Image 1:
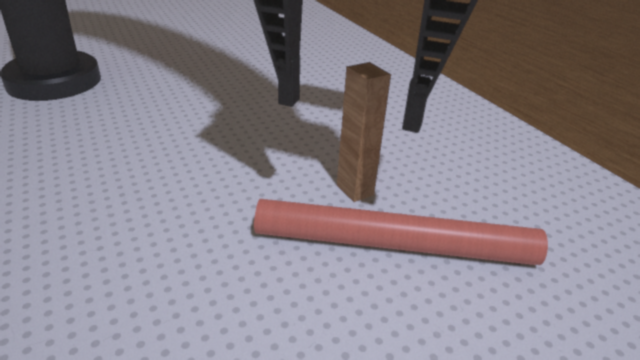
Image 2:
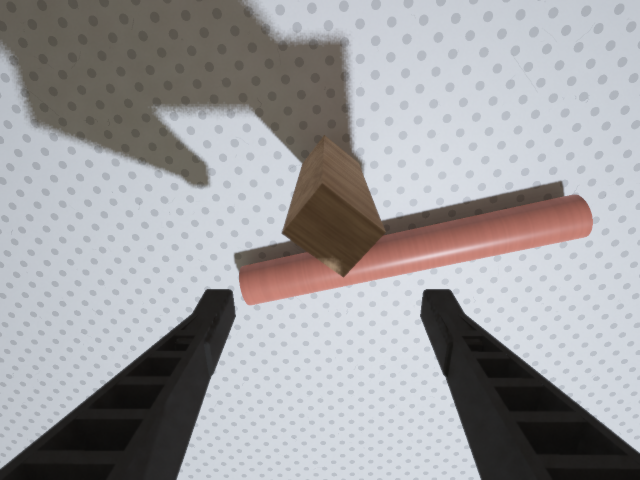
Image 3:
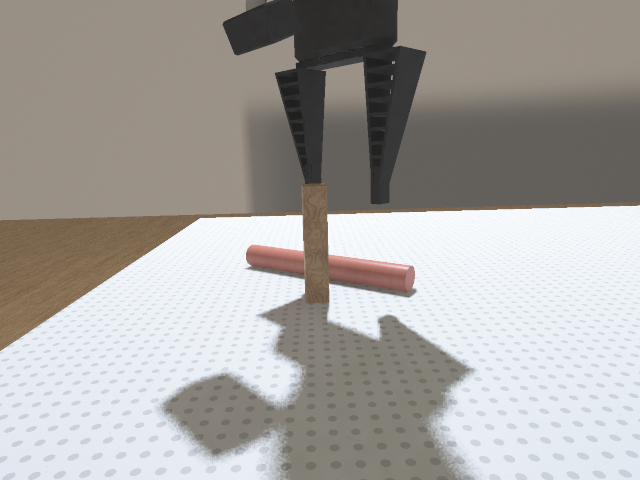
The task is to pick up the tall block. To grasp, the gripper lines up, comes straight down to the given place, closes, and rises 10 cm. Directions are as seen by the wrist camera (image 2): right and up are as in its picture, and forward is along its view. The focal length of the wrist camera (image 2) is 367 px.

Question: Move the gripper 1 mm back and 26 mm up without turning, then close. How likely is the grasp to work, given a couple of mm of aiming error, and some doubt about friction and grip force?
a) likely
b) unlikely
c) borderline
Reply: b

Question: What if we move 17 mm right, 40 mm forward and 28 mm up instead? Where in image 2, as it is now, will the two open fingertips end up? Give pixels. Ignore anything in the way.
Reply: (289, 229) and (433, 228)
